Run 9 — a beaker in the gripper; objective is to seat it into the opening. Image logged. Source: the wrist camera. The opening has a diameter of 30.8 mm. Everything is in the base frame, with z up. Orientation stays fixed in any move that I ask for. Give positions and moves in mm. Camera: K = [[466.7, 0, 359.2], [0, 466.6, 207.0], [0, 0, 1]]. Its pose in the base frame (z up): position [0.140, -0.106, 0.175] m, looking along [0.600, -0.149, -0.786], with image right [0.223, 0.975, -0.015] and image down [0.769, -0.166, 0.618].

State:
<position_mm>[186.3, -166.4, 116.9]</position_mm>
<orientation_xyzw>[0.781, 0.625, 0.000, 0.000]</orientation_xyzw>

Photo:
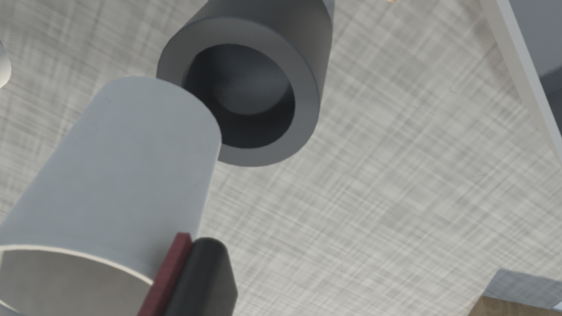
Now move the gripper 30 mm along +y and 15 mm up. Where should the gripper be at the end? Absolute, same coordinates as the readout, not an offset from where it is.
[186.3, -136.4, 131.9]
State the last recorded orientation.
[0.781, 0.625, 0.000, 0.000]
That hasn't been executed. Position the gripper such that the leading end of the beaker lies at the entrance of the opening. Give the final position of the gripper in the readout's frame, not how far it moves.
[191.8, -153.6, 95.6]
